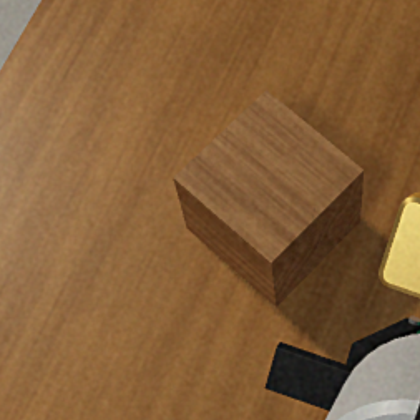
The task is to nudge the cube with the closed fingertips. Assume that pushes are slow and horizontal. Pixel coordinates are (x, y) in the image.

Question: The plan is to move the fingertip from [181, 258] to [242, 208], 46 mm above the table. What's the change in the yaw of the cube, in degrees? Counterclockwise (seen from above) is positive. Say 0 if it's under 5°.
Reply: 0
